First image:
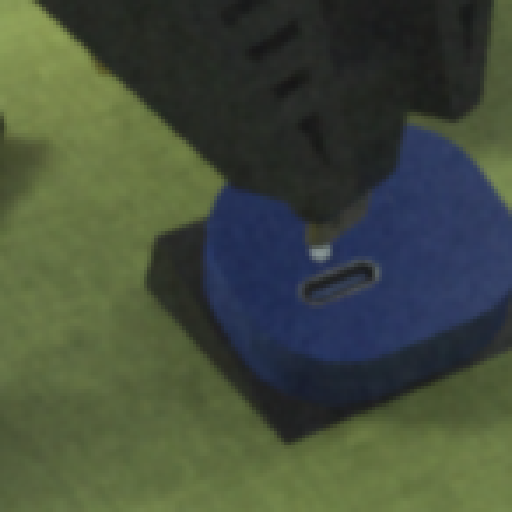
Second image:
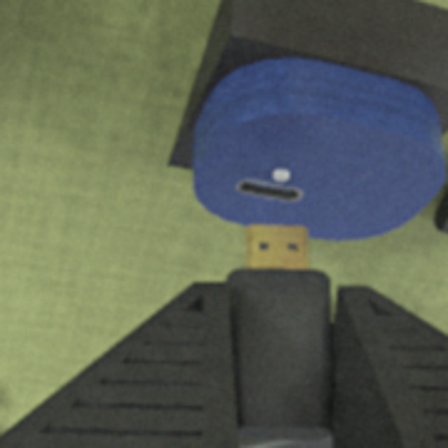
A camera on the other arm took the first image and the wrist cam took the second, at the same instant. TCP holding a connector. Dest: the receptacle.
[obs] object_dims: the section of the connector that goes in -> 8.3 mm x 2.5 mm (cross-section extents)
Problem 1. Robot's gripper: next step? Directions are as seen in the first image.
Twist the connector 16° clockwise, as seen from its back end. Move the connector 1 mm right and 2 mm toward the camera. Then push it straight in.
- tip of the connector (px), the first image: (336, 226)
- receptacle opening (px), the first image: (339, 282)
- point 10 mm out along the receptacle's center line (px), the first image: (349, 226)
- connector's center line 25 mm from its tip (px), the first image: (362, 68)
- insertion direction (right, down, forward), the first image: [-0.19, 0.50, 0.84]
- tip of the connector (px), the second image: (276, 228)
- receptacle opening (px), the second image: (269, 190)
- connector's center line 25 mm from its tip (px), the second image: (280, 412)
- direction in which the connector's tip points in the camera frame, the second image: [0.03, -0.91, 0.41]
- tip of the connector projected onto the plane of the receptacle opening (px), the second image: (275, 181)
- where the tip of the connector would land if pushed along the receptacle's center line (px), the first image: (329, 266)

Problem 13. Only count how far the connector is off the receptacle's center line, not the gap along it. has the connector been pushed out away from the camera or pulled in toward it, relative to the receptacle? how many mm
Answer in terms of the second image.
pulled in toward the camera, 2 mm

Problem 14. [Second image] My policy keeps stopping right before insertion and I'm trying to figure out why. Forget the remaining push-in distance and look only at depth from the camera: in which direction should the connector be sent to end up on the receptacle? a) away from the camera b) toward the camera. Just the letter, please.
a
